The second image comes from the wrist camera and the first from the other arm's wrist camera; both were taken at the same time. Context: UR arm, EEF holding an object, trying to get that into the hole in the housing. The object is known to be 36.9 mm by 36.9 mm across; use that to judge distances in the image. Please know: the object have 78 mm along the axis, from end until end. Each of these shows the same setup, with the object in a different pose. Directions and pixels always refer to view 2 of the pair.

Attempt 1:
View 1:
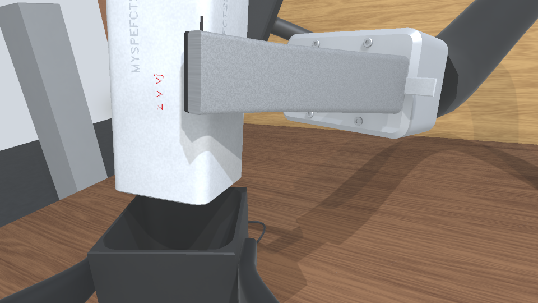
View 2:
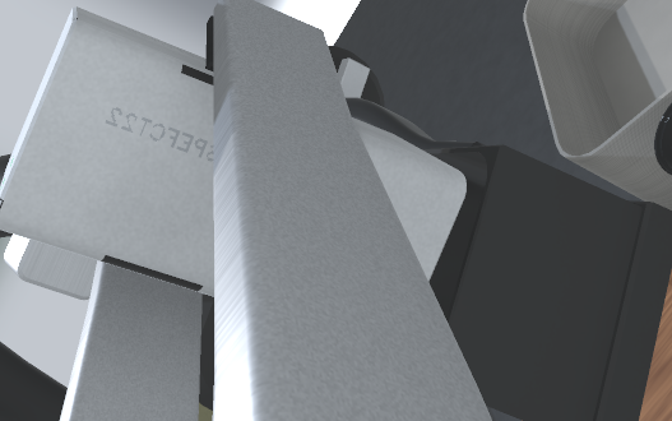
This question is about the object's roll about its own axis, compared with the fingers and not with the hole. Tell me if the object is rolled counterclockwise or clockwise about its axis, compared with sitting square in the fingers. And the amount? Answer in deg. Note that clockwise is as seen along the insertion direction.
counterclockwise, 28°
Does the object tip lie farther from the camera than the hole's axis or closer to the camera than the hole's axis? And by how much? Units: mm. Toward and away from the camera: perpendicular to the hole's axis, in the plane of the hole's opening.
closer, 8 mm
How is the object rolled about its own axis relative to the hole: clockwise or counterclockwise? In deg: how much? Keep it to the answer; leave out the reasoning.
clockwise, 15°

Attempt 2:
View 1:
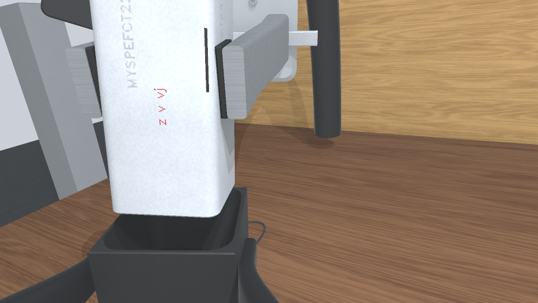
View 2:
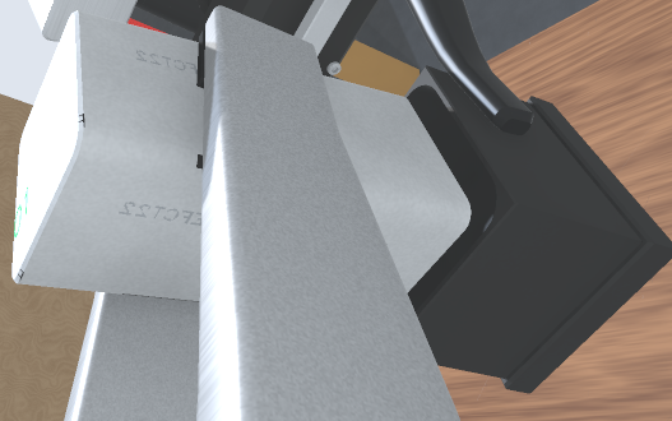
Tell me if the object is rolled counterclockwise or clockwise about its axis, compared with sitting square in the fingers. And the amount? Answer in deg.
0°
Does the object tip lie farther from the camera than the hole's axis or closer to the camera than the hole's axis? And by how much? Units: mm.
closer, 3 mm
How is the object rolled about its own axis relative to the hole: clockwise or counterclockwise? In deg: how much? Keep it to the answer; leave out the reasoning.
clockwise, 3°

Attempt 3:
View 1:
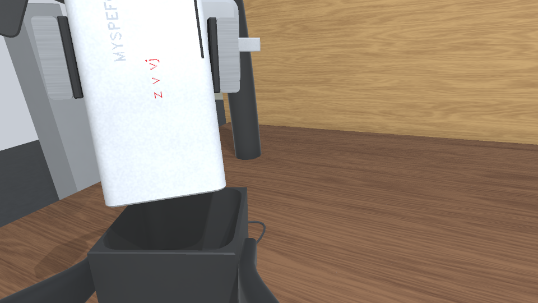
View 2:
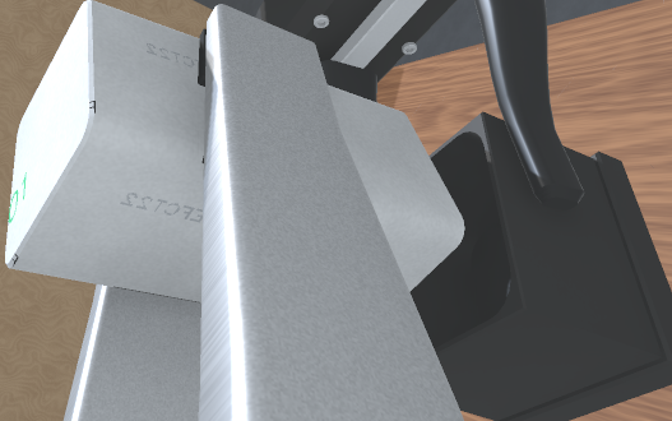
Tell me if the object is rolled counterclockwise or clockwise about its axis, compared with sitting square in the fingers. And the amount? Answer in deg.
0°
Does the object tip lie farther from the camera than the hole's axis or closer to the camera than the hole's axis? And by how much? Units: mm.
0 mm
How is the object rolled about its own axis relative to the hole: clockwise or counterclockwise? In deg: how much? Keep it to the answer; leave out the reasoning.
counterclockwise, 13°
